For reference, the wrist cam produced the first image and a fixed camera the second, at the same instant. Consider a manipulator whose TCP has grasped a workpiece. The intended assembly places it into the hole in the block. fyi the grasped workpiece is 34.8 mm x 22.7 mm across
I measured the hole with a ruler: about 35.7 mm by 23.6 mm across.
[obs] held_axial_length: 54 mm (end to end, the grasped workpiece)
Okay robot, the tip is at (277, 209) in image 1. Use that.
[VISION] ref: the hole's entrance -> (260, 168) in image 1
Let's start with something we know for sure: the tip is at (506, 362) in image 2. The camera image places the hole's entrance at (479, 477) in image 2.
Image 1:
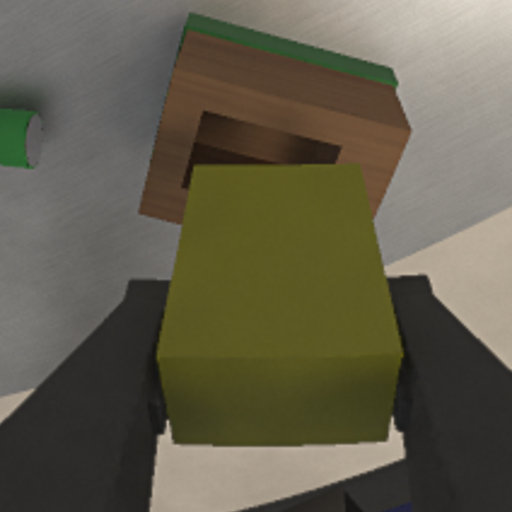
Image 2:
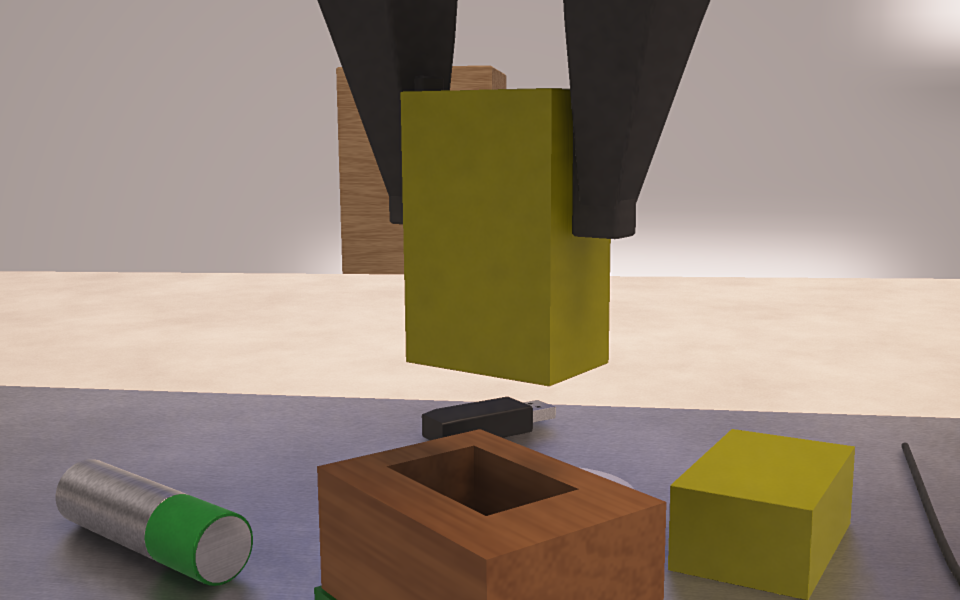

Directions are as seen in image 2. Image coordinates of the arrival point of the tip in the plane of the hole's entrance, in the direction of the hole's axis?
(506, 476)

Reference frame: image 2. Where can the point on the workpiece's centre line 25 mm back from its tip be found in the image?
(506, 241)

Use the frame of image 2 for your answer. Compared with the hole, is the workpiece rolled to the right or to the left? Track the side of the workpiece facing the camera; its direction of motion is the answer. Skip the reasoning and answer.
right

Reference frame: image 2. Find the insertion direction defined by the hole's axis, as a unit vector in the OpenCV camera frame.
[0.01, 0.98, 0.18]

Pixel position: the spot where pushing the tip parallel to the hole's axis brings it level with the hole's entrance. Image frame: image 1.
(276, 154)

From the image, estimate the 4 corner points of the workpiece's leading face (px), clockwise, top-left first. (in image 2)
(405, 362), (470, 342), (608, 363), (549, 386)

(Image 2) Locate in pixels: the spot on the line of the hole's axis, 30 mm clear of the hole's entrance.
(478, 336)

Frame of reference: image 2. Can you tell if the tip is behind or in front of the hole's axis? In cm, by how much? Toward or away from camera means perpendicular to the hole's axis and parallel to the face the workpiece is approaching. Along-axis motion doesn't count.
0.08 cm behind

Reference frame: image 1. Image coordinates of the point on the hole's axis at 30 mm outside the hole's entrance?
(258, 239)

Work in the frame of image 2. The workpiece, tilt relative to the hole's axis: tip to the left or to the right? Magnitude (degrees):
0 deg

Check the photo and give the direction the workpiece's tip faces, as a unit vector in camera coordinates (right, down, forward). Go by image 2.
[0.01, 0.98, 0.18]
